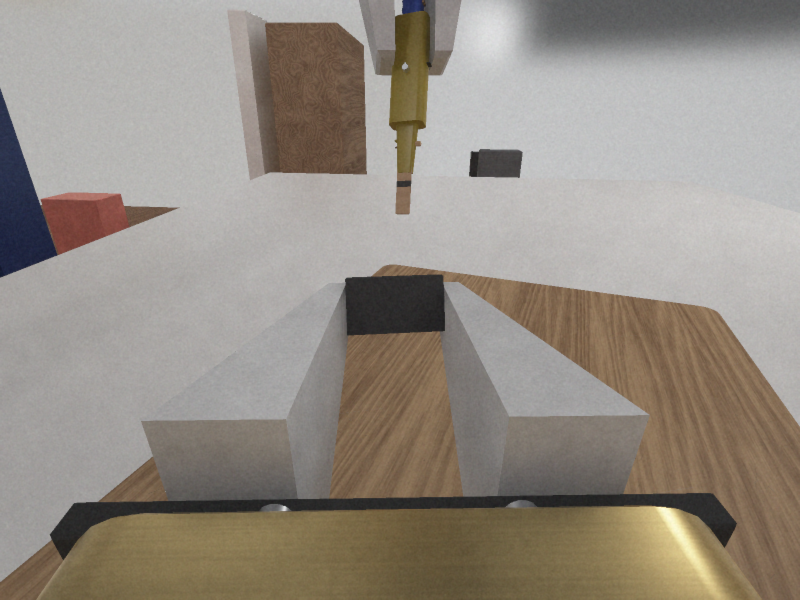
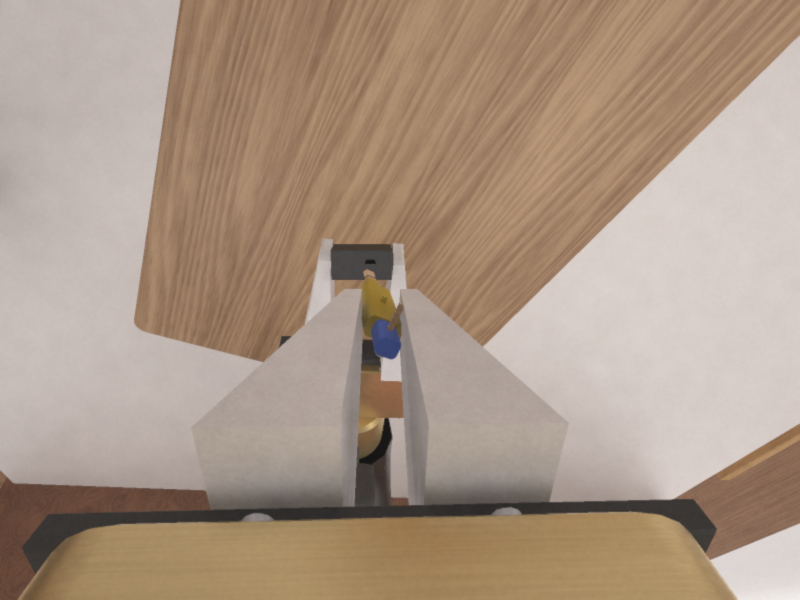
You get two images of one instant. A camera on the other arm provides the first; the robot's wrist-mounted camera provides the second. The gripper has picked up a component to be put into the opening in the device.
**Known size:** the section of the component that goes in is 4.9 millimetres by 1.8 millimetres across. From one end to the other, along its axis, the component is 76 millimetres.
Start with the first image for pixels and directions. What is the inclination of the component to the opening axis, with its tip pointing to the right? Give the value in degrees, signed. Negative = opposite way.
-5
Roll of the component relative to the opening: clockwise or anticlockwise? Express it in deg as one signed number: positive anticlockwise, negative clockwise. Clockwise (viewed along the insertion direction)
-23
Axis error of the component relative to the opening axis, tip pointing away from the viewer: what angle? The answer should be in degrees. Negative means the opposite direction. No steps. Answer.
1
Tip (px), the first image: (403, 214)
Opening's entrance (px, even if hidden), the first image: (405, 277)
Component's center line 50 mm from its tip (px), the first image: (410, 60)
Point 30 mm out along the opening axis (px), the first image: (402, 185)
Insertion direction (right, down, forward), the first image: [0.04, 1.00, -0.03]
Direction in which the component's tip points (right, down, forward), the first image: [-0.05, 1.00, -0.01]
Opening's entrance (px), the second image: (370, 261)
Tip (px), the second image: (369, 272)
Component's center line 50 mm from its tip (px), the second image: (379, 314)
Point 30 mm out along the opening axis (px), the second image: (369, 277)
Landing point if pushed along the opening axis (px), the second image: (370, 262)
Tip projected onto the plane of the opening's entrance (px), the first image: (405, 277)
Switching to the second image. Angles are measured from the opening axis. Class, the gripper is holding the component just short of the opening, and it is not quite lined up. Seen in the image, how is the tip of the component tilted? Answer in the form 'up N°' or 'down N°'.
up 2°
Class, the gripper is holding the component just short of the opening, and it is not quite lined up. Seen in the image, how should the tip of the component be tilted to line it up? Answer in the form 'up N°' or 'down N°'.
down 2°
